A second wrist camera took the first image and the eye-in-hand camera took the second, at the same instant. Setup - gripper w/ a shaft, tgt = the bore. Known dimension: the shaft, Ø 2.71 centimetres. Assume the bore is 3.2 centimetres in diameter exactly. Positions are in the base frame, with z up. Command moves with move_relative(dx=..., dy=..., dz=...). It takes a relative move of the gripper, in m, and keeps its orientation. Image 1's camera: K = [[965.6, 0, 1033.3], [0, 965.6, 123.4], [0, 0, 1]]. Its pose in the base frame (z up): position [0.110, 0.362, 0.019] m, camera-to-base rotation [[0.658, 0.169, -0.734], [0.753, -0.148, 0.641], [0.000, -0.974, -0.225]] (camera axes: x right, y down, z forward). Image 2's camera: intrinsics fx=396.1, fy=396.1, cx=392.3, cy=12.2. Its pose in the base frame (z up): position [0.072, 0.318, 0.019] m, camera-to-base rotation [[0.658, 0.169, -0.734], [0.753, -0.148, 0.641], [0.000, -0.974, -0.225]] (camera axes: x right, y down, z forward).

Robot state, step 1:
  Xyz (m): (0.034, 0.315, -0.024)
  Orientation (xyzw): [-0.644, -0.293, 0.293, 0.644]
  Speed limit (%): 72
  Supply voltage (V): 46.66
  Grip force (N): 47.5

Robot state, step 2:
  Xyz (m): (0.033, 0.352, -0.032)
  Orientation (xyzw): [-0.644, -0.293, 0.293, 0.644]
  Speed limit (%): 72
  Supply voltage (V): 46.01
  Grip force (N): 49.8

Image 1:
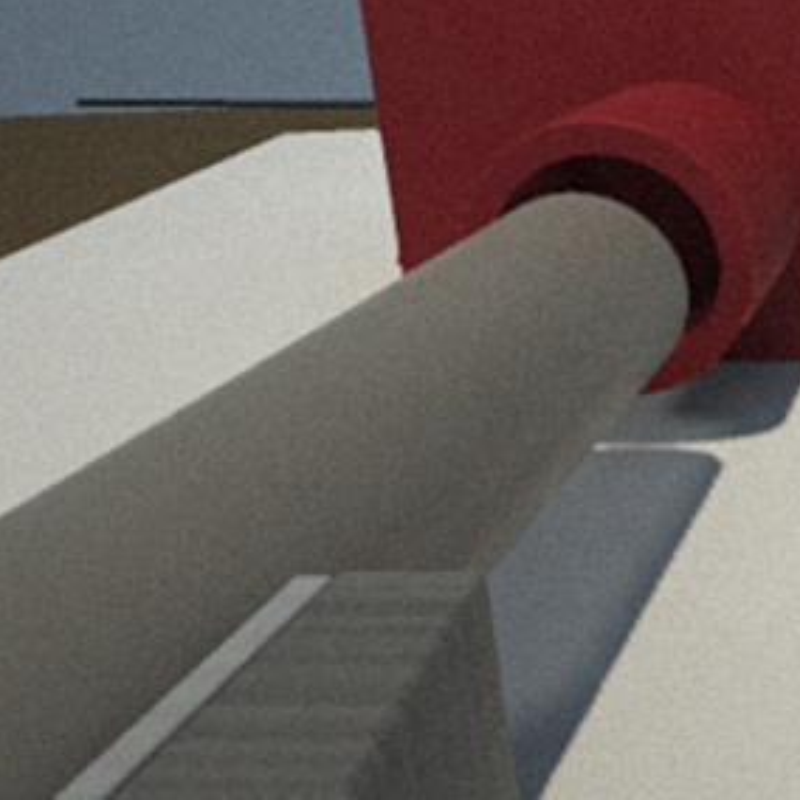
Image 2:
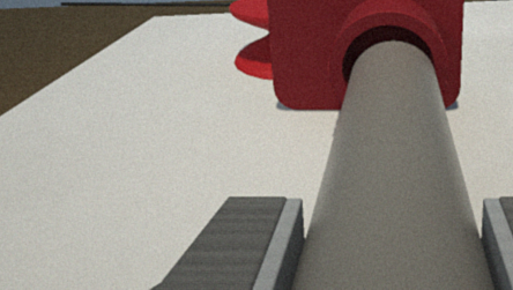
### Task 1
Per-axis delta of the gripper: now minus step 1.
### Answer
(-0.001, 0.037, -0.008)
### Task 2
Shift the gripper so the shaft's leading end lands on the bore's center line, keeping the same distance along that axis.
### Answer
move_relative(dx=-0.001, dy=-0.001, dz=0.000)
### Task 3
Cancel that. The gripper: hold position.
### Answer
move_relative(dx=0.000, dy=0.000, dz=0.000)
